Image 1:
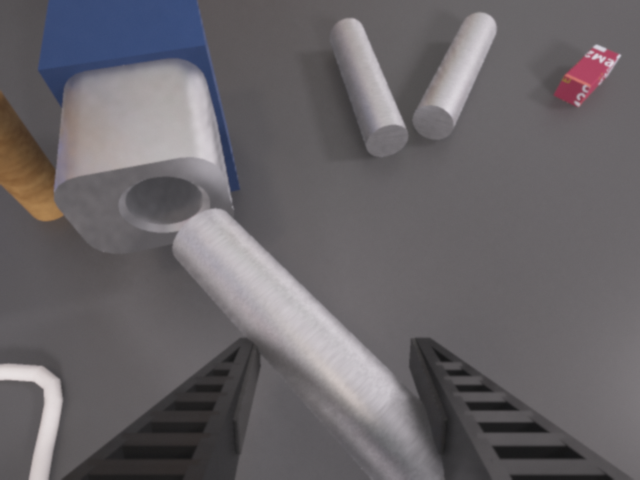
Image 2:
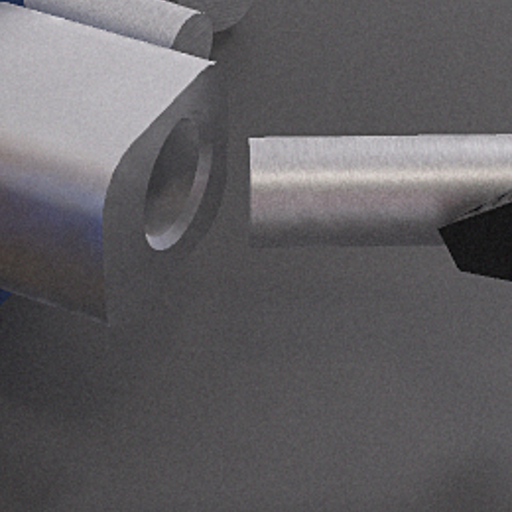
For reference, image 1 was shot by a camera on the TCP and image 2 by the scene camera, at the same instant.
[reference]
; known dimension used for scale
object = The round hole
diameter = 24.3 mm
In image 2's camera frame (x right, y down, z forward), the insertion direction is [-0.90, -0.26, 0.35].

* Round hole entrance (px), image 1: [166, 206]
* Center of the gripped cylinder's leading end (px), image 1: [202, 236]
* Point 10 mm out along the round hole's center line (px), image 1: [168, 231]
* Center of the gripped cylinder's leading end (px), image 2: [249, 192]
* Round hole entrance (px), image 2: [179, 180]
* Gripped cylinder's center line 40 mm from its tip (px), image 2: [449, 190]
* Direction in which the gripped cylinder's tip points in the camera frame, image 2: [-1.00, 0.01, -0.05]
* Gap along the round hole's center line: 11 mm
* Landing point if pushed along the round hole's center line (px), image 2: [202, 178]
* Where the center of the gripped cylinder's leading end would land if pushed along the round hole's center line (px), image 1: [199, 211]

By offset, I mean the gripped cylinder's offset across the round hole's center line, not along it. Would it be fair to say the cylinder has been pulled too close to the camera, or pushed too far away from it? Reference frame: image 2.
pushed

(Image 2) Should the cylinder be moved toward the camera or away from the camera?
toward the camera

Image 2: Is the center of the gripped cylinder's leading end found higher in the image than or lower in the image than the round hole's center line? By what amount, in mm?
Higher, 2 mm

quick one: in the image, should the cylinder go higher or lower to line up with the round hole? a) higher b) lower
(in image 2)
b

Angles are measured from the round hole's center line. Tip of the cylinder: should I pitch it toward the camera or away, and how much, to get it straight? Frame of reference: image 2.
Away, 23°

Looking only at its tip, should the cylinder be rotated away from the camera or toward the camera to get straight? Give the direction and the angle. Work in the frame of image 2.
Away from the camera, 23°

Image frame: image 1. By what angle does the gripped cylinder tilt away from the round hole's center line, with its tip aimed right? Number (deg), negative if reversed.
-28

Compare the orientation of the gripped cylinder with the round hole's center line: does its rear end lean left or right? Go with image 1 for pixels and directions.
Right

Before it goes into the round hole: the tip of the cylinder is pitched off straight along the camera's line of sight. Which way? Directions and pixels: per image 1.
Away from the lens

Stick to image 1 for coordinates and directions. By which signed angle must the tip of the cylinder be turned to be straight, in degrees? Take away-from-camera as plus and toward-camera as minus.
-6°
